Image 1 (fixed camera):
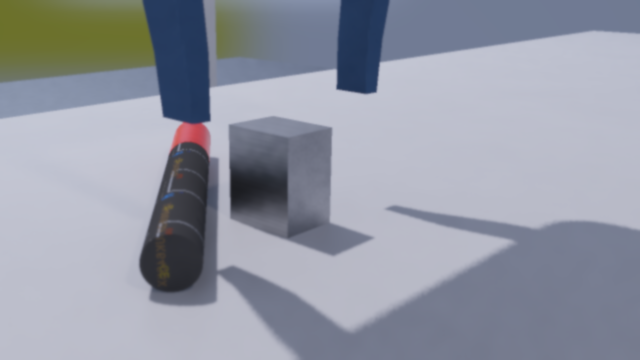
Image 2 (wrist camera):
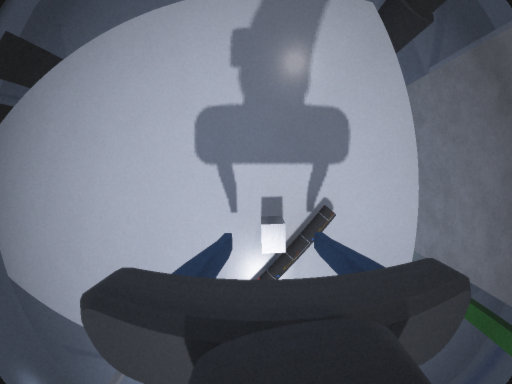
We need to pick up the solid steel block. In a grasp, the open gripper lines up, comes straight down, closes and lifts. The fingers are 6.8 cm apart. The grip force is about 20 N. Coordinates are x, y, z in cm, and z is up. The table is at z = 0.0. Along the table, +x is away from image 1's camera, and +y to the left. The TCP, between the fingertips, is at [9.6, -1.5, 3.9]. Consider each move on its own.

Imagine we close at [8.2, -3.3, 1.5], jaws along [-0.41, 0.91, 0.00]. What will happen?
A finger catches its edge, and pushes it aside.

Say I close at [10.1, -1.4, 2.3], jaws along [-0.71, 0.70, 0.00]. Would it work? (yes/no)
yes

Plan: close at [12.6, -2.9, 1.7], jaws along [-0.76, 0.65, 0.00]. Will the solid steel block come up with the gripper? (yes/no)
no

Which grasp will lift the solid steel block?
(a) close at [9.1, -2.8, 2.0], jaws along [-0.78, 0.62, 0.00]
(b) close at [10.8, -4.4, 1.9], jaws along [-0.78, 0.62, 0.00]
(a)

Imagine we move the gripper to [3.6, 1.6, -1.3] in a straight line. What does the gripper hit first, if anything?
The solid steel block

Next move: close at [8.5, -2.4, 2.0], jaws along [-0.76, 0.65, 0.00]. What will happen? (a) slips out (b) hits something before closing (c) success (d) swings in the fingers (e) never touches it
c

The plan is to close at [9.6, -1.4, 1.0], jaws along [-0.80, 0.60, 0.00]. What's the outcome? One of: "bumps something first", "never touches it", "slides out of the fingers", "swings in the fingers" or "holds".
bumps something first

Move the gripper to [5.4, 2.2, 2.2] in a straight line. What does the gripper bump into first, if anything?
The solid steel block

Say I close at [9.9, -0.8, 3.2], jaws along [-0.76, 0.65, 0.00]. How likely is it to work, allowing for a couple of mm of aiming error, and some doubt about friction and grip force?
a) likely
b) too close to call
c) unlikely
b
